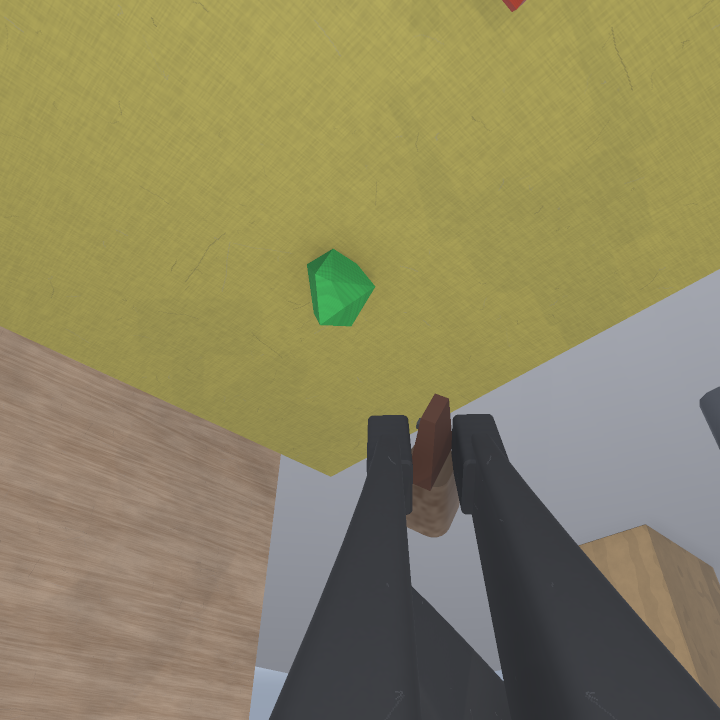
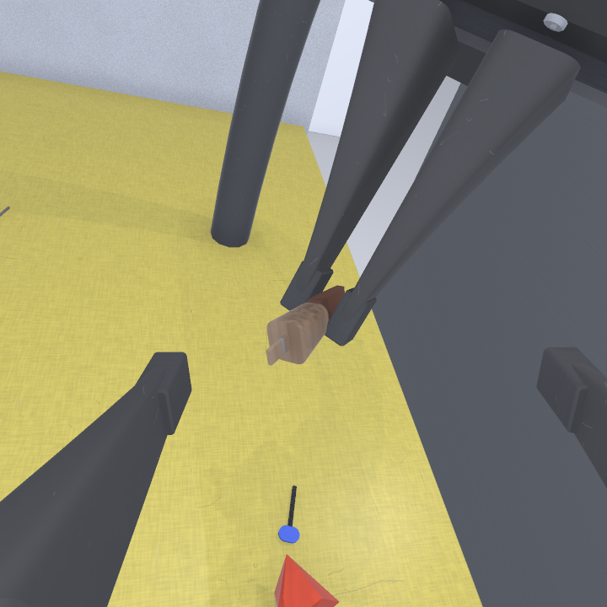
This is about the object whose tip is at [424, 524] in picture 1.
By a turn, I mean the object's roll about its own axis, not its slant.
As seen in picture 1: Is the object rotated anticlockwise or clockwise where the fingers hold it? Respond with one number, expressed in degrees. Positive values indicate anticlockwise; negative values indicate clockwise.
-27

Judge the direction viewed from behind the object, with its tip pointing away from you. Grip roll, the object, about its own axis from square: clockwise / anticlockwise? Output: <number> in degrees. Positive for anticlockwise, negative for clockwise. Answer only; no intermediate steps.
-27
